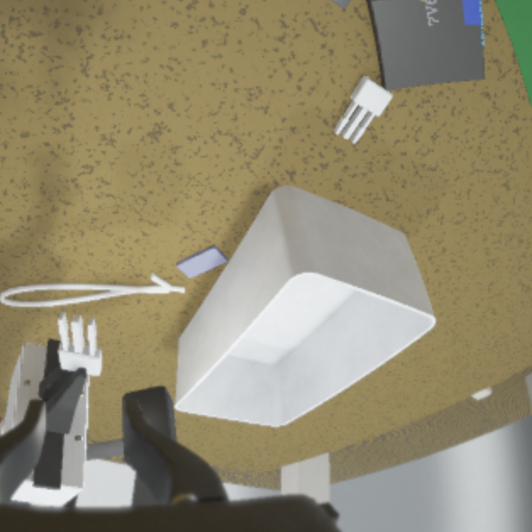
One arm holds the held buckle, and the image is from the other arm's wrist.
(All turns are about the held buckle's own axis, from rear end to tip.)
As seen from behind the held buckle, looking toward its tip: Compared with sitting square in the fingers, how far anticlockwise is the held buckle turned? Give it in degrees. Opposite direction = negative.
13
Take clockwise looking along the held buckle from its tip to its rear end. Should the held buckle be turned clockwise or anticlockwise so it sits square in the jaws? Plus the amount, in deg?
13° anticlockwise
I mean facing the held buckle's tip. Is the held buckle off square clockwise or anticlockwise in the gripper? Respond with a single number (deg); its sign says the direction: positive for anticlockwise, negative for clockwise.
-13
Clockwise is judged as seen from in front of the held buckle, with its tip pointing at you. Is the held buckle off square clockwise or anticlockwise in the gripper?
Clockwise
